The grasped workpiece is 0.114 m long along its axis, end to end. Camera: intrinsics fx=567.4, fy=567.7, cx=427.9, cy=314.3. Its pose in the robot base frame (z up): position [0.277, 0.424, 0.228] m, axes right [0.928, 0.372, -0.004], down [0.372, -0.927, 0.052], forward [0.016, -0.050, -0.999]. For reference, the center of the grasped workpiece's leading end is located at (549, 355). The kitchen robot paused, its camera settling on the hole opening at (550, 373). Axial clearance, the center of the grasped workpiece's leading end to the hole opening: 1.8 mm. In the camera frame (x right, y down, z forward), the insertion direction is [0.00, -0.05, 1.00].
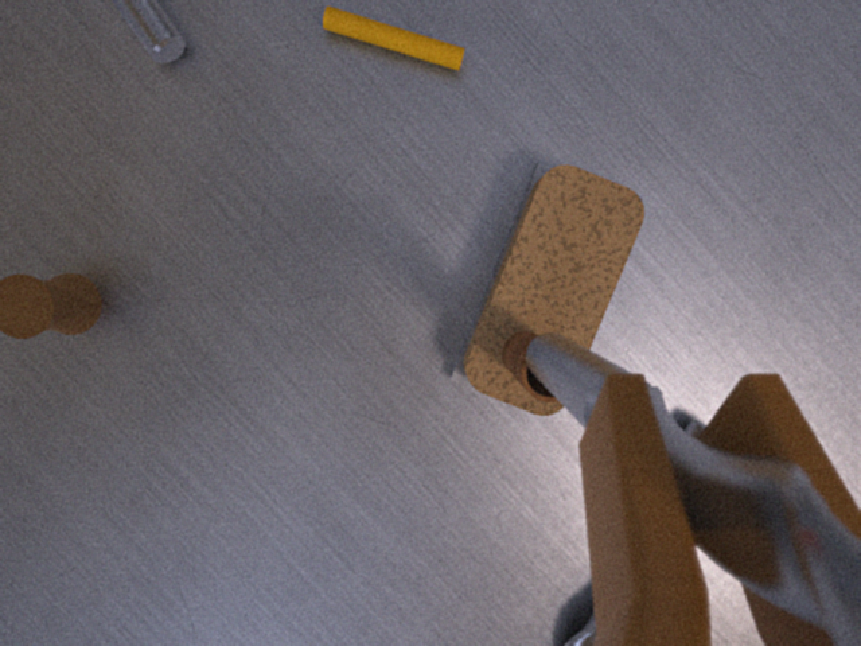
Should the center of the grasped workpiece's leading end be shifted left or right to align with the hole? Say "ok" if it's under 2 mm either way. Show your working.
Leading end at (549, 355), hole at (550, 373)
Gap along the axis ≈ 1.8 mm
Pushed straight in, it lands at (547, 354)
Its miss has a component of 2.9 px left
Scale that way ≈ 4.21 px/mm
Offset = 2.9 / 4.21 = 0.7 mm
Answer: ok
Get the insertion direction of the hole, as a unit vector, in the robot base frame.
[0.00, 0.00, -1.00]
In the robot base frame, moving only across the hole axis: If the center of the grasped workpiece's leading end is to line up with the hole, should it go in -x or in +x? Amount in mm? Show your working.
Move right ≈ 0.7 mm, along [0.93, 0.37, 0.00]
Move down in the image ≈ 4.4 mm, along [0.37, -0.93, 0.00]
x: 0.7 × 0.93 + 4.4 × 0.37 = 2.3 mm
Answer: +x, 2.3 mm
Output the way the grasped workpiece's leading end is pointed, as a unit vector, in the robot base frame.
[-0.02, 0.03, -1.00]
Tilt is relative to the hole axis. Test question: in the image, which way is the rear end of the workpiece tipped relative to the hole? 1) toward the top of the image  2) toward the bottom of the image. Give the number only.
2
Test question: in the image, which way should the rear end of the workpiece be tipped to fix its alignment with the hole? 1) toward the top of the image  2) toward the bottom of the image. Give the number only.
1
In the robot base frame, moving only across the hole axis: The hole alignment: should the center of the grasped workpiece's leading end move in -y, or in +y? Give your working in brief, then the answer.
Move right ≈ 0.7 mm, along [0.93, 0.37, 0.00]
Move down in the image ≈ 4.4 mm, along [0.37, -0.93, 0.00]
y: 0.7 × 0.37 + 4.4 × -0.93 = -3.8 mm
Answer: -y
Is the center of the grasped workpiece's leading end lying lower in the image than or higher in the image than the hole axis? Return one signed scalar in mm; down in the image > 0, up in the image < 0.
-4.4
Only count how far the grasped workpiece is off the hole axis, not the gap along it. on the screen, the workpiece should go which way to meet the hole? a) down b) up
a
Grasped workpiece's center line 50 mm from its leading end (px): (621, 411)
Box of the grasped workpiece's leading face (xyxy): [530, 336, 568, 375]
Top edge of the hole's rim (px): (550, 349)
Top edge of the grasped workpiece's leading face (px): (549, 336)
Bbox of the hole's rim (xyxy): [526, 349, 574, 397]
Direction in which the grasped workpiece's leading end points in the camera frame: [0.00, -0.09, 1.00]
